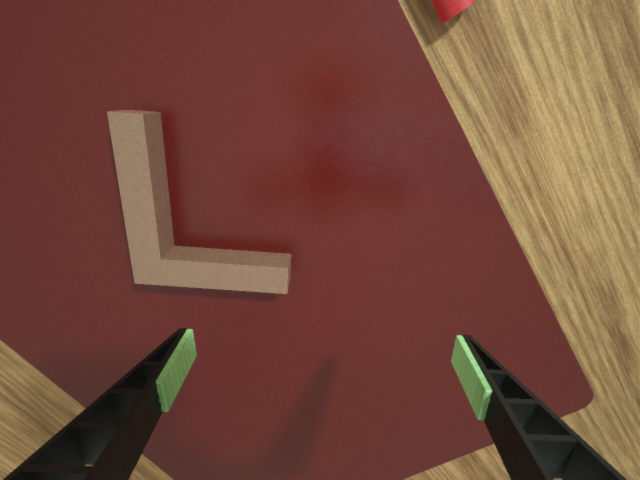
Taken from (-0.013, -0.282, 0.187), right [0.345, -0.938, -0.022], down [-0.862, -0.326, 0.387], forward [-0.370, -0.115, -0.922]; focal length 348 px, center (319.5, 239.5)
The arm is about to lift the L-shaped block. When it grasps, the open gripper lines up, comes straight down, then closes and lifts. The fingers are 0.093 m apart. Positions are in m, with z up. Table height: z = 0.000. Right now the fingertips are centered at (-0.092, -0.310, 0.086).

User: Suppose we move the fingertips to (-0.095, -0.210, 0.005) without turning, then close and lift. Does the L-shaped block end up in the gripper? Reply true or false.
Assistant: true
